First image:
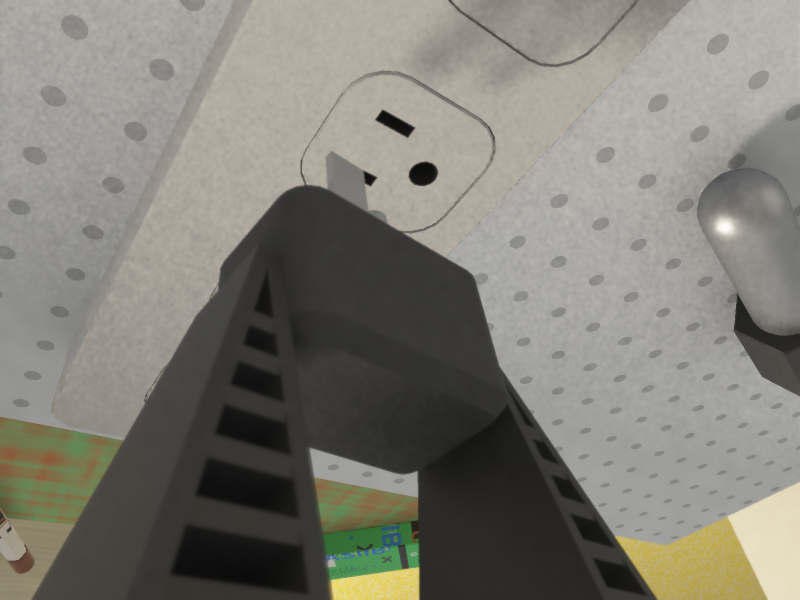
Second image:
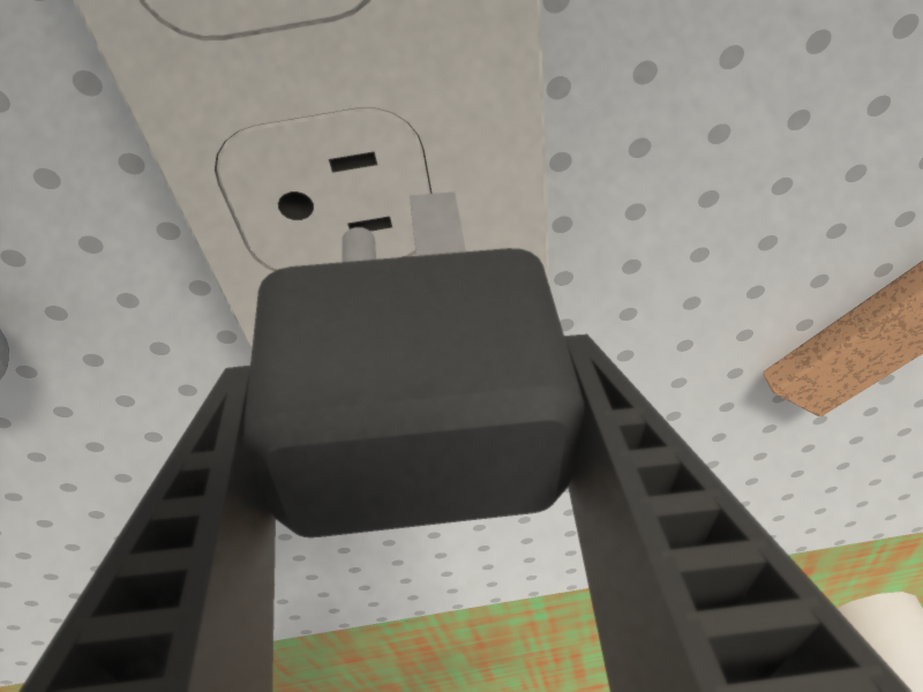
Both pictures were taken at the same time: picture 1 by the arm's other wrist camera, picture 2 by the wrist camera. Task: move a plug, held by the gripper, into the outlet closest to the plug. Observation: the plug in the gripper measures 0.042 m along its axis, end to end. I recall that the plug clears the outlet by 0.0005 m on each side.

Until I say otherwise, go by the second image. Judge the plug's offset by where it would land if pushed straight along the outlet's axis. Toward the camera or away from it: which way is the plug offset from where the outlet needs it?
Toward
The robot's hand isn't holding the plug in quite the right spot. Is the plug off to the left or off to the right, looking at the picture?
It's off to the right.
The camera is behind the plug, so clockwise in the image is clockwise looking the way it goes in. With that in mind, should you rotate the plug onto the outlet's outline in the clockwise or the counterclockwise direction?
Rotate it in the counterclockwise direction.
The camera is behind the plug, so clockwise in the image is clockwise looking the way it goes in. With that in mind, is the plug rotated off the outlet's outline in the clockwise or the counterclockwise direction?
It's rotated off in the clockwise direction.
